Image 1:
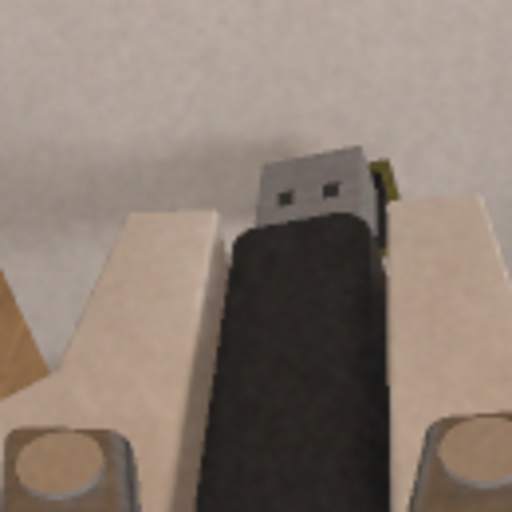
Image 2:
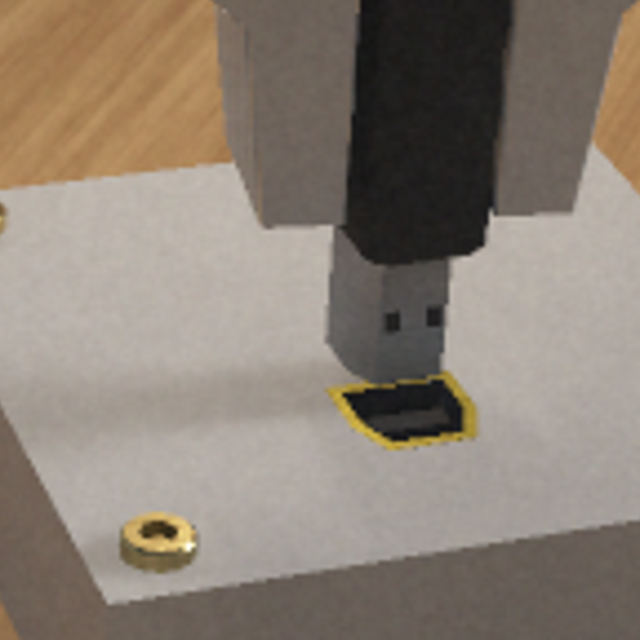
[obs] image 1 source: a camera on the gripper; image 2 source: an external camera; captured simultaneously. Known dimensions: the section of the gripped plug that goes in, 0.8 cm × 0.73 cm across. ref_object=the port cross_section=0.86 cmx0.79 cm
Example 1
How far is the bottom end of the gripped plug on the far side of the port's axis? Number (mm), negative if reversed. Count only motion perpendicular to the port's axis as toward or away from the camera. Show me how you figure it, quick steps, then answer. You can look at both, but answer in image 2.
Image 2: leading end at (389, 359), port at (410, 411)
Image 1: leading end at (324, 190), port at (340, 217)
Let g be the gap along the axis, d the offset away from image 2's camera, and s the offset to the right in image 2
s ≈ -1.9 mm
In image 2 it looks 3.9 mm out along the axis: 0.85 g + 0.52 d = 3.9
In image 1 it looks -2.2 mm out along the axis: 0.59 g - 0.8 d + 0.11 s = -2.2
Solving: g = 2.1 mm, d = 4.0 mm
=> 4.0
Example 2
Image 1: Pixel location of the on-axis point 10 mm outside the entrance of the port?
(336, 293)
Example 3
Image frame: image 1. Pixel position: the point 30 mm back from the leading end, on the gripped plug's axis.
(308, 460)
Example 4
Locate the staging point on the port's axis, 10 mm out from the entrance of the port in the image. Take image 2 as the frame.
(419, 299)
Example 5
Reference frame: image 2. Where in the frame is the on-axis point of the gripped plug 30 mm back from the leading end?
(418, 6)
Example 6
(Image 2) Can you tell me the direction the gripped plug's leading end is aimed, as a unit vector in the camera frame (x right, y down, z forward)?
[-0.06, 0.80, 0.60]
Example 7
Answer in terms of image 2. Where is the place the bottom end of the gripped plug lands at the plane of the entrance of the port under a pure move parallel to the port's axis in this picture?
(387, 383)
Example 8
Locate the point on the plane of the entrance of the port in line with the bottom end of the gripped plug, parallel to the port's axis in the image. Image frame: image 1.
(325, 175)
